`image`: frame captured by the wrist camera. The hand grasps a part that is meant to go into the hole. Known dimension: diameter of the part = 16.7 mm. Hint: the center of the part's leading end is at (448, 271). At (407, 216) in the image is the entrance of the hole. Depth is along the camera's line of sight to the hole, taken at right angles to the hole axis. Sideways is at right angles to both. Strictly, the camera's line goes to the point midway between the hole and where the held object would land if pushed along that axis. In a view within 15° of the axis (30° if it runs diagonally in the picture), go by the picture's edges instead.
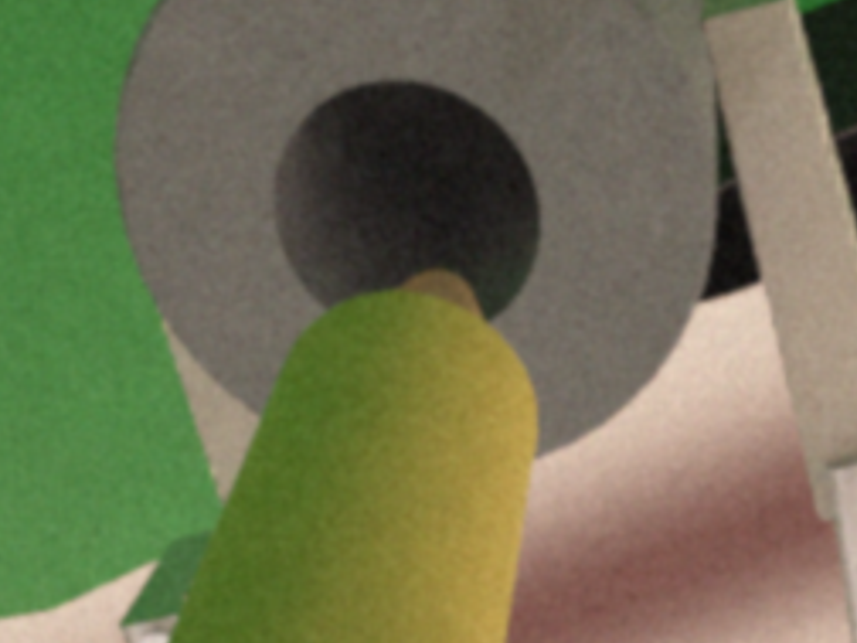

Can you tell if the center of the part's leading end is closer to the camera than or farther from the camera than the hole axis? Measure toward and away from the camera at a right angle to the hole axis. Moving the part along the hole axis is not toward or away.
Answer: Closer
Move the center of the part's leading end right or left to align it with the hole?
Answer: Left
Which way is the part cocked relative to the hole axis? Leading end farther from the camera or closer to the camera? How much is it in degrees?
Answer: 0 degrees
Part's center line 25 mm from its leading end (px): (408, 413)
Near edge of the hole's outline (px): (446, 89)
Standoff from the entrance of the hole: 13 mm
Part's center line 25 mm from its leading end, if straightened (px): (408, 413)
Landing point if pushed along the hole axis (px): (464, 213)
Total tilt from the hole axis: 0 degrees
